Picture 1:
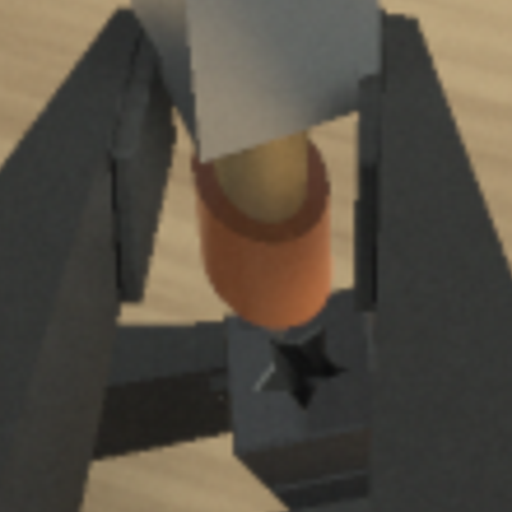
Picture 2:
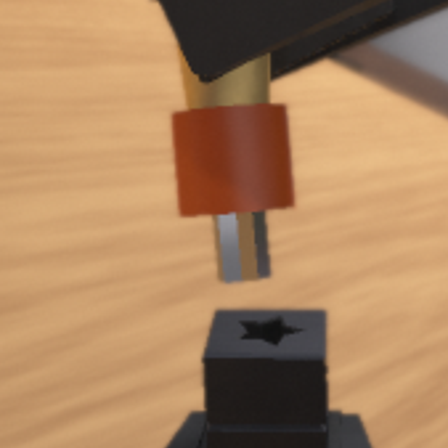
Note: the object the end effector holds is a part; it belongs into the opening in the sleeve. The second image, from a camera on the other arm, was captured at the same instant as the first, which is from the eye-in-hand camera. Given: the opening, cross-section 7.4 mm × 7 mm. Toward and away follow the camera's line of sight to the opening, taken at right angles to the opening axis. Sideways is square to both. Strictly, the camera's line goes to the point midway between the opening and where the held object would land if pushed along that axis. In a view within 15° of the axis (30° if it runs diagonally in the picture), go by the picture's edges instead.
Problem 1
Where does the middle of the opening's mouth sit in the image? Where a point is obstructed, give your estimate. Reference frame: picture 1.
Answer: (299, 366)
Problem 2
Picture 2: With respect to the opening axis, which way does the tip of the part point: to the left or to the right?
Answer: Right
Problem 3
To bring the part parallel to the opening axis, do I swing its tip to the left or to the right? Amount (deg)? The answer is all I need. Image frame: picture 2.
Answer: Left, 3.6°
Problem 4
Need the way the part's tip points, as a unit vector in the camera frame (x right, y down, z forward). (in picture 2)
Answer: [0.09, 1.00, -0.04]
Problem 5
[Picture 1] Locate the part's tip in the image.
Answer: (269, 312)
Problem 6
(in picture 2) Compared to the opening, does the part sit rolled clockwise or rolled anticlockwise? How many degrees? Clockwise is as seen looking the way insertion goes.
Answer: Anticlockwise, 17.8°
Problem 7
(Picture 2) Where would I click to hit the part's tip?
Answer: (244, 280)
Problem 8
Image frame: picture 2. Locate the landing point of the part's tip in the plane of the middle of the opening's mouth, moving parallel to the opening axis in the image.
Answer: (245, 330)
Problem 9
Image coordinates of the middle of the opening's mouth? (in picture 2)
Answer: (267, 330)
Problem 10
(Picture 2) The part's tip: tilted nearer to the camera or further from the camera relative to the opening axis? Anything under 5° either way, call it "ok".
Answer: Nearer
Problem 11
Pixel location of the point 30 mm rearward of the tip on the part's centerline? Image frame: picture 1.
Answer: (253, 73)
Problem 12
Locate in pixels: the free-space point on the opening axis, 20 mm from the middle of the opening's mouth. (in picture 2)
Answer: (262, 154)
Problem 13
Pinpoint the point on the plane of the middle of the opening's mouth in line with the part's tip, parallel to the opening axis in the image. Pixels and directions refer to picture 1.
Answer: (293, 342)
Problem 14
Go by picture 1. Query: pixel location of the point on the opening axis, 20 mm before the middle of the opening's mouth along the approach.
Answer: (212, 258)
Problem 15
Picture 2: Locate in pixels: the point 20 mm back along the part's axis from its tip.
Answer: (227, 95)
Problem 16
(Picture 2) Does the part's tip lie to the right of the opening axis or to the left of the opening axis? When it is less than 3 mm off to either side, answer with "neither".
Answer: neither
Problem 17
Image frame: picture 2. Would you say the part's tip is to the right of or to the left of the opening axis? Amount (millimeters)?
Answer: Left, 2.4 mm
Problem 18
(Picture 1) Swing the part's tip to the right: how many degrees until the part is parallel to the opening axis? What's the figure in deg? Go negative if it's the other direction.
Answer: +17.6
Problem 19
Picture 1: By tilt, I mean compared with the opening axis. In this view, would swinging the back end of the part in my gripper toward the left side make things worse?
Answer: No
